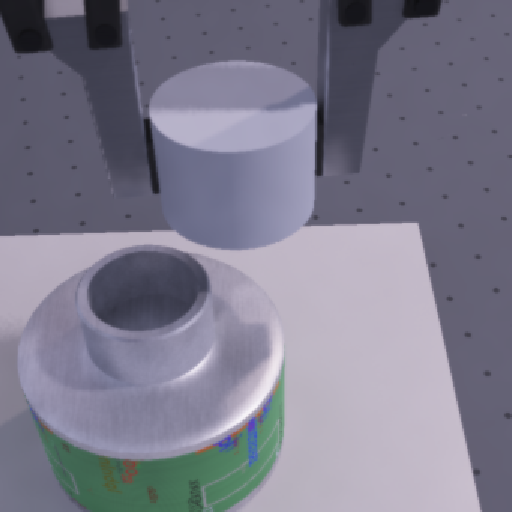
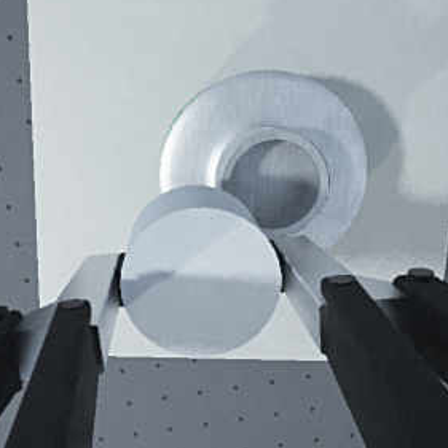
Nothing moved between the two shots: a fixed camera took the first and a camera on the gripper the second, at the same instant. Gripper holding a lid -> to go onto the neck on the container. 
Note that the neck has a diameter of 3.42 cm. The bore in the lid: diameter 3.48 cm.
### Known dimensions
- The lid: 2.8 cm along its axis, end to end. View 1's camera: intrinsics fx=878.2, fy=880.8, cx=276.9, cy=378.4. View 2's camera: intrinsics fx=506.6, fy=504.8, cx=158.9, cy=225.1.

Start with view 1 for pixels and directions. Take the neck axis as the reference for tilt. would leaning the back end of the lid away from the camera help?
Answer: no
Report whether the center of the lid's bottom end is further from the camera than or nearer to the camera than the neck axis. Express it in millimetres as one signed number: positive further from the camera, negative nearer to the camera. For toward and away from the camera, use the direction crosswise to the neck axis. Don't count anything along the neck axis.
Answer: +15.4
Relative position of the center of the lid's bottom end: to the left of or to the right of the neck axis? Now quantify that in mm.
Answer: 26.2 mm right
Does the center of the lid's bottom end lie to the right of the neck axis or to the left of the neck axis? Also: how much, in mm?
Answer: 26.2 mm right
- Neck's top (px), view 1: [142, 289]
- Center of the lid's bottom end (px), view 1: [238, 201]
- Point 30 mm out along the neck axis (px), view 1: [126, 195]
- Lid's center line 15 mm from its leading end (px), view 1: [235, 150]
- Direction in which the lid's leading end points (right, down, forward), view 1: [0.01, 0.66, 0.75]
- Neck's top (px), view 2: [274, 185]
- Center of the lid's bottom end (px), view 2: [194, 249]
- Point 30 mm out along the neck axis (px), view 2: [299, 202]
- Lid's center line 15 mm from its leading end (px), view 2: [197, 267]
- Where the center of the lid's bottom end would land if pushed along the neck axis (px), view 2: [192, 238]
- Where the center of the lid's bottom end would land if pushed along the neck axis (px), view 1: [239, 238]
